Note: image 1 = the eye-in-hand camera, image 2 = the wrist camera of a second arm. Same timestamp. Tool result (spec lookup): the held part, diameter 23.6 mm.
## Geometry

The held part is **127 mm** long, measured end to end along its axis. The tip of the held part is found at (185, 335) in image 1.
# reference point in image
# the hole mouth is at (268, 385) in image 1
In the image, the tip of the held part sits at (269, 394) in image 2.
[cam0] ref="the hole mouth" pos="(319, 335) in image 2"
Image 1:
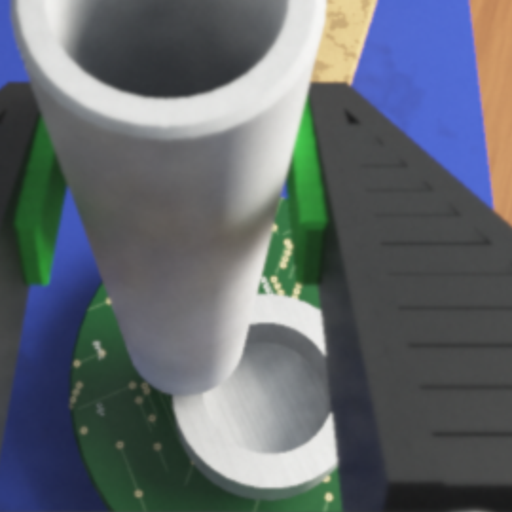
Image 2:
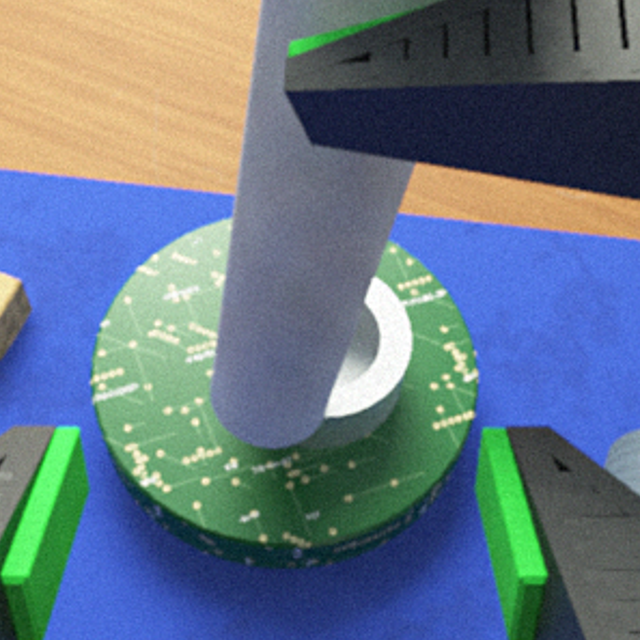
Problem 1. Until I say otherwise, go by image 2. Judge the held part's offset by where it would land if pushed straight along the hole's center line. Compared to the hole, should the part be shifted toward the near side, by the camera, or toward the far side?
Toward the far side, 16.3 mm.
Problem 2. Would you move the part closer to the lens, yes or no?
No
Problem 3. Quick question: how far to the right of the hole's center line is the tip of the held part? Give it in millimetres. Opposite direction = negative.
-9.6
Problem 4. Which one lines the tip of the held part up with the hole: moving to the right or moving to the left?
Right
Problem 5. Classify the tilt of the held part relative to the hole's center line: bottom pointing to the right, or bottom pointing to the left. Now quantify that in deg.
7° left
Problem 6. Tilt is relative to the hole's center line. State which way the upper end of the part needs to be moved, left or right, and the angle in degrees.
Left, 7 degrees
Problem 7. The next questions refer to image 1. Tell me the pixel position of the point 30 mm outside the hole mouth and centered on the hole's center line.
(278, 337)
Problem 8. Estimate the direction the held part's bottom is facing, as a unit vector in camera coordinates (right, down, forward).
[-0.01, 0.40, 0.91]
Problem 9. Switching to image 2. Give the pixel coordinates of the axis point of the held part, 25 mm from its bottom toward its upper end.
(286, 325)
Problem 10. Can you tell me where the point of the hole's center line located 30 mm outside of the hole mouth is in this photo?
(326, 245)
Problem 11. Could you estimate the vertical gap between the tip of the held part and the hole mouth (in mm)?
3.0
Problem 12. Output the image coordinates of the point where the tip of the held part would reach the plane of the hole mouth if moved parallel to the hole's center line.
(269, 401)
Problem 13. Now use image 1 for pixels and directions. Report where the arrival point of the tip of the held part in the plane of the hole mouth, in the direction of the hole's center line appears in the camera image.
(185, 340)
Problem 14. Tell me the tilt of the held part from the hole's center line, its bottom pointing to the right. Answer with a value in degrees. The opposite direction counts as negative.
-1
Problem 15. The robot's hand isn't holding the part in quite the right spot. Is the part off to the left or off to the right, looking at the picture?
It's off to the left.
